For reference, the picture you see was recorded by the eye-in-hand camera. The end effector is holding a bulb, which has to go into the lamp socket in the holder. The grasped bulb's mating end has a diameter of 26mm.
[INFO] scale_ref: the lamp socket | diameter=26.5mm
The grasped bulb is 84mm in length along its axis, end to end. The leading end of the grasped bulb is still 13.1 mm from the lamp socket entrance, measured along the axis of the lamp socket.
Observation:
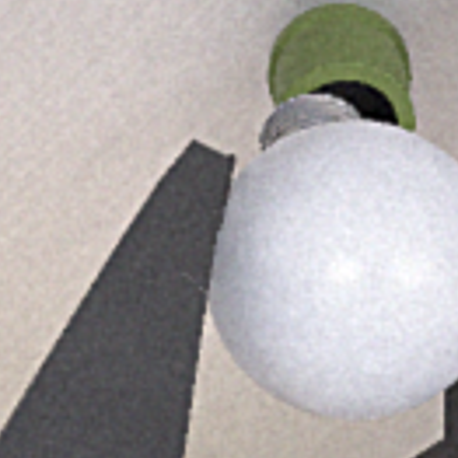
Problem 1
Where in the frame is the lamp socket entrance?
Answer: [345, 128]
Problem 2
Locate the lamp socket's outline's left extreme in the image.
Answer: [291, 131]
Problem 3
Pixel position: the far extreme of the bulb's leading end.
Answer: [316, 188]
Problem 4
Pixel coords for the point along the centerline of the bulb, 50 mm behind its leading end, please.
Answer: [346, 247]
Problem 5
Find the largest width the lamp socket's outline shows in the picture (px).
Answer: 107 px
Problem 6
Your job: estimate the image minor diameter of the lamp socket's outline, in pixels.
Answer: 93 px
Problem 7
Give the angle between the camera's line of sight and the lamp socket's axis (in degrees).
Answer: 29.5 degrees
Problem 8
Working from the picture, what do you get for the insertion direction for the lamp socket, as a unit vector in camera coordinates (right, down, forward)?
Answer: [-0.04, -0.54, 0.84]
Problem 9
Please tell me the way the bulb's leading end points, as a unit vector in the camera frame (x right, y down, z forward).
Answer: [-0.15, -0.43, 0.89]
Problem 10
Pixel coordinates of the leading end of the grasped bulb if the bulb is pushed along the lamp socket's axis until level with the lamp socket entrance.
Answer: [310, 116]
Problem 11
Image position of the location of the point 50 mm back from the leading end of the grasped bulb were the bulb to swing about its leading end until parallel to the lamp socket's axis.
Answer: [317, 277]
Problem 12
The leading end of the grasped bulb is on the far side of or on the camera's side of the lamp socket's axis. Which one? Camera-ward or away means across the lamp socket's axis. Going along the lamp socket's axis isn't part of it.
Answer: Camera's side
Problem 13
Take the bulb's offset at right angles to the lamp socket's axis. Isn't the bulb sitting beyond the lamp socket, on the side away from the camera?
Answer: No
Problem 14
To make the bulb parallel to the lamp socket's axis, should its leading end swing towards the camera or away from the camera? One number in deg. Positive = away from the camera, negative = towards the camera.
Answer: -6.8
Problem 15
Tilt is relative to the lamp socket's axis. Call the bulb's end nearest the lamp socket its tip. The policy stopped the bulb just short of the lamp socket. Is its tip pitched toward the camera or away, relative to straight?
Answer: Its tip is pitched away from the camera.
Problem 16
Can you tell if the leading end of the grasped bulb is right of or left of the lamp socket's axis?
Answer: Left
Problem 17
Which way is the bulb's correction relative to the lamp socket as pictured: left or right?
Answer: Right
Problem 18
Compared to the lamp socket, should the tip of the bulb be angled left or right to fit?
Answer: Right.
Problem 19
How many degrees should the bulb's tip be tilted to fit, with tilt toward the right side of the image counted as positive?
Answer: 6.6°
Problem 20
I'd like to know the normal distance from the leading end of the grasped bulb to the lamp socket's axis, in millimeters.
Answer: 9.1 mm
